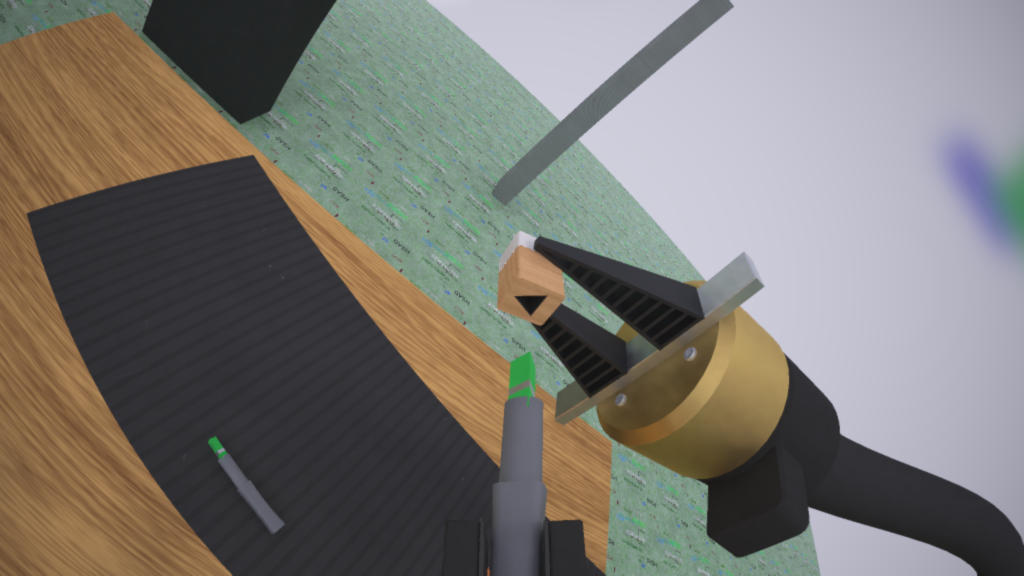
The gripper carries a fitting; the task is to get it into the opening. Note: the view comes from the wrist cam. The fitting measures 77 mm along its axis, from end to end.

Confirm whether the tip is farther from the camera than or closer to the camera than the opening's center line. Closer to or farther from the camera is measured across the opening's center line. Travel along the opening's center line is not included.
Farther

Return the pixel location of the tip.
x=525, y=359

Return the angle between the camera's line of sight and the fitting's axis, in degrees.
52

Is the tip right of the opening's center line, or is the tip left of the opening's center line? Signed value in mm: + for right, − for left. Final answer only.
-1.9

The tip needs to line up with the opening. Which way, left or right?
Right

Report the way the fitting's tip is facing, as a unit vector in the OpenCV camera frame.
[0.05, -0.68, 0.73]

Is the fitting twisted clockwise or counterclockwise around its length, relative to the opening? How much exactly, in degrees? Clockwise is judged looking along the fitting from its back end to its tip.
42° counterclockwise

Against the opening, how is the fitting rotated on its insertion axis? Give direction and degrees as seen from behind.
Anticlockwise 42°

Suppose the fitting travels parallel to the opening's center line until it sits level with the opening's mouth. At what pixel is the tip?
x=524, y=310

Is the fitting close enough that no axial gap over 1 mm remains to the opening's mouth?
No

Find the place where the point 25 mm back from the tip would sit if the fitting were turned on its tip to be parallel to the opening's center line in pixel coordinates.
x=526, y=438

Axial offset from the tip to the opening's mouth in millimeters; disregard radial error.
19.7 mm

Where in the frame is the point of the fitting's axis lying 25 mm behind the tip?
x=522, y=438

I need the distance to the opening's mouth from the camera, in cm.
13.9 cm

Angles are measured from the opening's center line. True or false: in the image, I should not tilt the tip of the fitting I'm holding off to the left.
False

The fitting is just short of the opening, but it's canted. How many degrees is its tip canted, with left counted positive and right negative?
-2°

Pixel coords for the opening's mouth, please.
x=530, y=302

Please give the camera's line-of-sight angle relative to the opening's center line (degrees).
44

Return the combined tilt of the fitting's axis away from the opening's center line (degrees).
2
